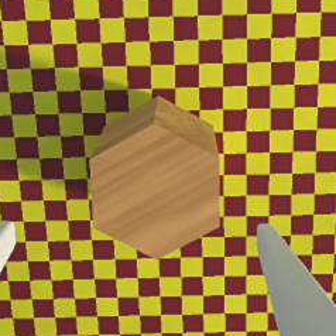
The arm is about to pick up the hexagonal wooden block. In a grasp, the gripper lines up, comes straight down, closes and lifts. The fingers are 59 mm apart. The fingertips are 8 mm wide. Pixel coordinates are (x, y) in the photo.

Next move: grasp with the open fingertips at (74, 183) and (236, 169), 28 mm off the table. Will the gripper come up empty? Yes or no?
No
